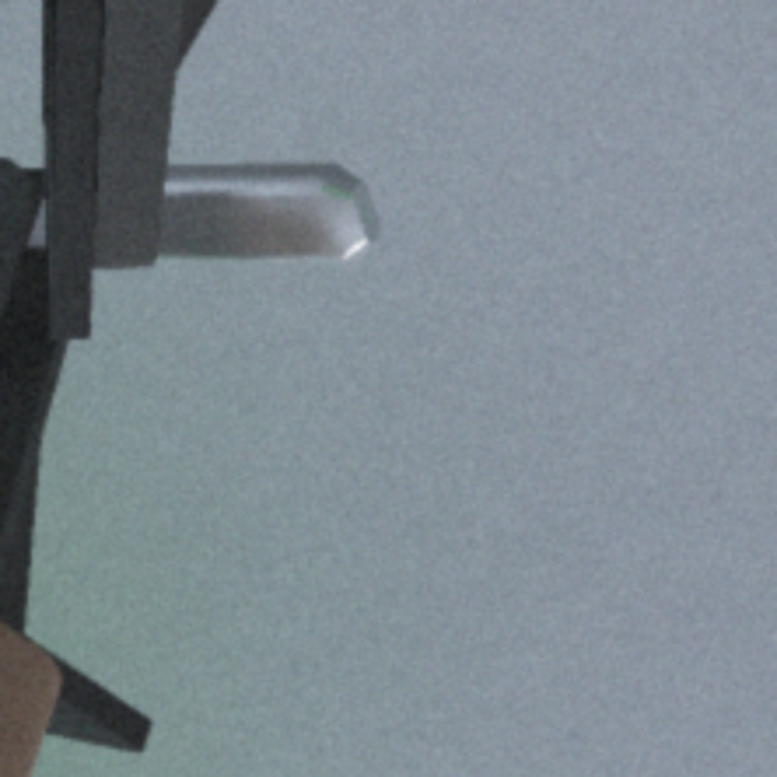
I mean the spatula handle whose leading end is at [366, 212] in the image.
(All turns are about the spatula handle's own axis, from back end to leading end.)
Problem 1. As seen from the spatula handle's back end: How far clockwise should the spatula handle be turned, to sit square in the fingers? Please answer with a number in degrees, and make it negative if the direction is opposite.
+31
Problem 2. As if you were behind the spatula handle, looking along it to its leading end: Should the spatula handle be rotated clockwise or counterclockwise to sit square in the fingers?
Clockwise
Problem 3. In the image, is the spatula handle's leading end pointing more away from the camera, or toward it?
Toward
